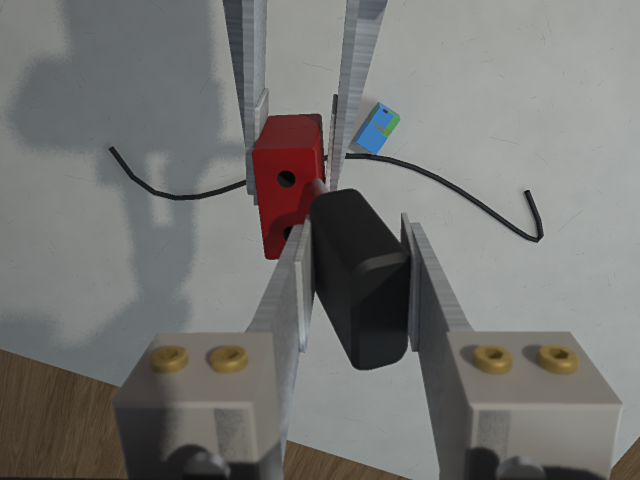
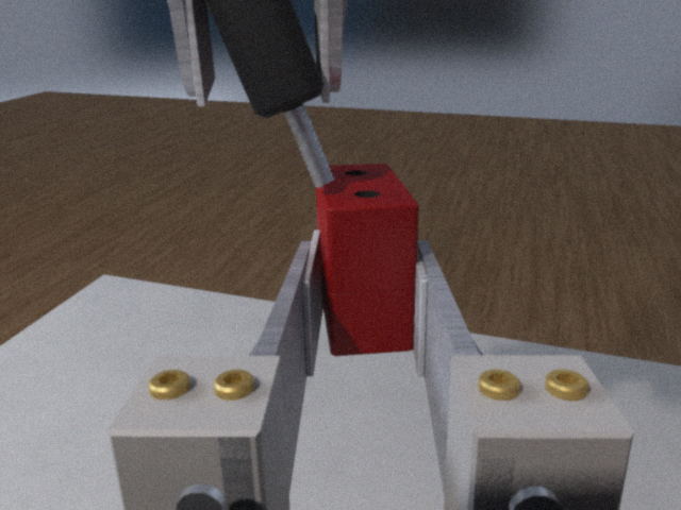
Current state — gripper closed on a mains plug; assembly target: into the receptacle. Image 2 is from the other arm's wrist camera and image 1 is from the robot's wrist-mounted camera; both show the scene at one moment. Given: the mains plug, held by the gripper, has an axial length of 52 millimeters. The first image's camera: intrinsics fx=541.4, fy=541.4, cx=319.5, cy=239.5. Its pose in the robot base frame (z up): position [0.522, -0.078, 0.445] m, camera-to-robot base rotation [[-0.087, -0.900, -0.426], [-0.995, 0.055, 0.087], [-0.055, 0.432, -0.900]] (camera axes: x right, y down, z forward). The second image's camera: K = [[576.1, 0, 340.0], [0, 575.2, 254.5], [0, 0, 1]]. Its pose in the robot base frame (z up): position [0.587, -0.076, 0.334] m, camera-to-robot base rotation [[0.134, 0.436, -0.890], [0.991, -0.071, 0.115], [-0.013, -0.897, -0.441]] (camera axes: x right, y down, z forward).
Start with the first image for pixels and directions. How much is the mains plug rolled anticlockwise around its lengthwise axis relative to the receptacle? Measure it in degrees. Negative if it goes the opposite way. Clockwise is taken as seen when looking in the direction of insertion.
-1
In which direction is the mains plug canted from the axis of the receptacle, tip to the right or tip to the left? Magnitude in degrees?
left, 21°
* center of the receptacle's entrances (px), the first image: (288, 207)
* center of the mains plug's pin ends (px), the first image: (316, 211)
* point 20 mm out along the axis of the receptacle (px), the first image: (281, 239)
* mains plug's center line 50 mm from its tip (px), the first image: (380, 314)
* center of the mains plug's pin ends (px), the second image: (323, 177)
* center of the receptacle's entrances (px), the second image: (361, 182)
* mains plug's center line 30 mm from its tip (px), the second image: (270, 49)
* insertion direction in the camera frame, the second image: [0.02, 0.93, 0.38]
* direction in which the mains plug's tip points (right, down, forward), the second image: [0.37, 0.88, 0.31]
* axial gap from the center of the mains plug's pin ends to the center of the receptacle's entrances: 1.5 mm
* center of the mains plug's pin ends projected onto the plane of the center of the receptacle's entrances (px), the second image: (323, 183)
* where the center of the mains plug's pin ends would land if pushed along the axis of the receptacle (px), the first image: (316, 209)
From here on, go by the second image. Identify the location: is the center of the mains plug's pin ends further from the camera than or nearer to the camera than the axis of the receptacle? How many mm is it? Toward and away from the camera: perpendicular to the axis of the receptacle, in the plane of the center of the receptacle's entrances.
0.0 mm
